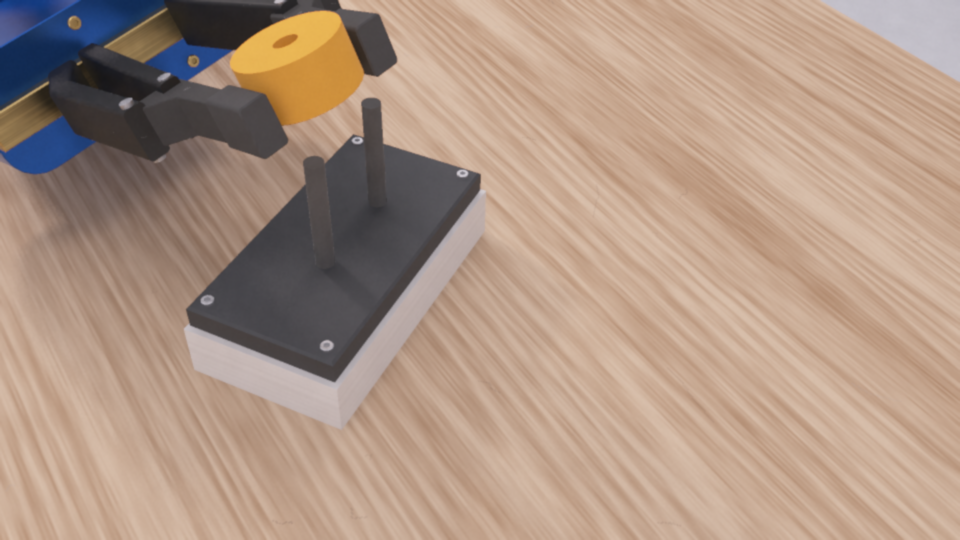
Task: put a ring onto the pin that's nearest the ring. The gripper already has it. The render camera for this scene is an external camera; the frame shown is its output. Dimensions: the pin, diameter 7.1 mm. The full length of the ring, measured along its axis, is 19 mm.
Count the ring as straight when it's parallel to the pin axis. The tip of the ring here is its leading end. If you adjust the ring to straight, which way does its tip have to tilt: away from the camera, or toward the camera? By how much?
Away from the camera, 10 degrees

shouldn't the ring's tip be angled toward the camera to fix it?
no

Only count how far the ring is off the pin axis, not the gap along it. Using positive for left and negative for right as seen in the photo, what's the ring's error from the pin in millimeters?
-1 mm

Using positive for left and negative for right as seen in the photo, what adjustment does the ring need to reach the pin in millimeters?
+1 mm

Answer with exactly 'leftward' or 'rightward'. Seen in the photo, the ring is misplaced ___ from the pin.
rightward

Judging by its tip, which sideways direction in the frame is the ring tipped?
Right

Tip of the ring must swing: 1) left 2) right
1

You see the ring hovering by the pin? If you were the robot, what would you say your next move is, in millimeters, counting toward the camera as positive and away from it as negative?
-1 mm
